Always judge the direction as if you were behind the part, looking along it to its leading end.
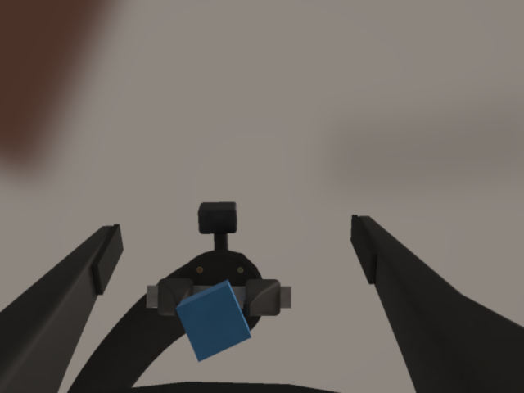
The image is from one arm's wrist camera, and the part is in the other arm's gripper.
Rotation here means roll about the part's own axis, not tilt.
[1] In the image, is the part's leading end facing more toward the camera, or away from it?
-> toward
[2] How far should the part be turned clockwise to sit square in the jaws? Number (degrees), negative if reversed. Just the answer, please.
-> -25
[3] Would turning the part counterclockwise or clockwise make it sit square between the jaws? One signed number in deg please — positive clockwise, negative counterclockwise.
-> -25
